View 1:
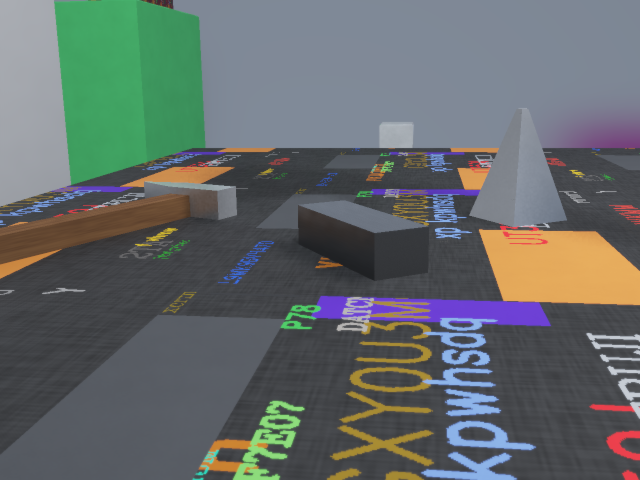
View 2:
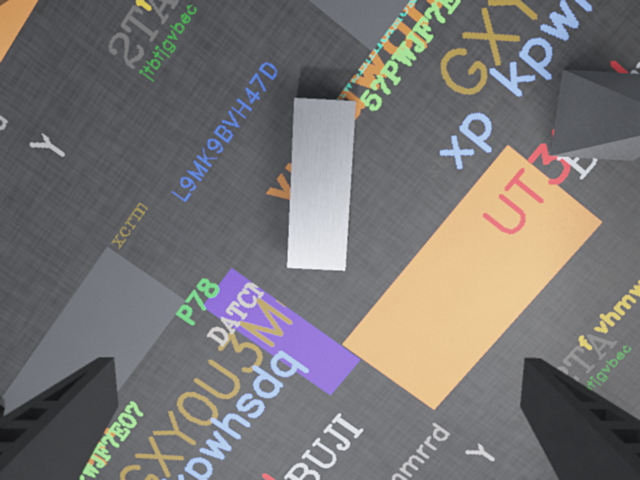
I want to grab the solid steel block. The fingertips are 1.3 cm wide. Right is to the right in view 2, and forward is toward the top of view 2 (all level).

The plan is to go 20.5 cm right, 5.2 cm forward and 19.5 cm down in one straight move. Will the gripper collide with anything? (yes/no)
yes
